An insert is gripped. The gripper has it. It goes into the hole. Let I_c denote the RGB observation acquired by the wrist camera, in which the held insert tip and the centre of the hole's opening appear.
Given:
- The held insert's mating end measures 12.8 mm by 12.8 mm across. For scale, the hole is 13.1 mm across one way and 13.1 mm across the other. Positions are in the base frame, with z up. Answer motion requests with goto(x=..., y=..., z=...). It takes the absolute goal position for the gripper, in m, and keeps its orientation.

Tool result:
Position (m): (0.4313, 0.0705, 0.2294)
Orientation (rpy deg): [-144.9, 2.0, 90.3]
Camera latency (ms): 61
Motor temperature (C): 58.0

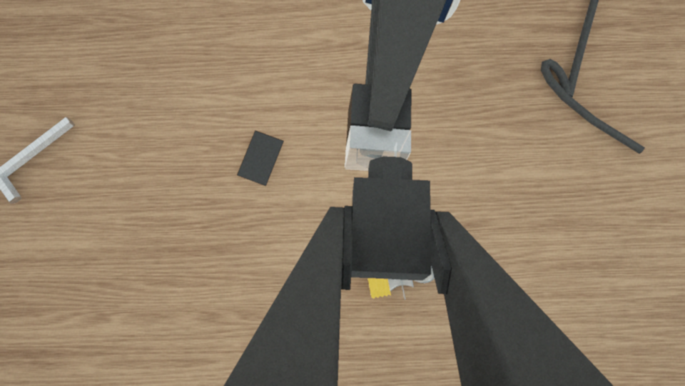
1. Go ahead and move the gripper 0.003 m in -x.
goto(x=0.4283, y=0.0705, z=0.2294)
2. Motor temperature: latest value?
58.0 C
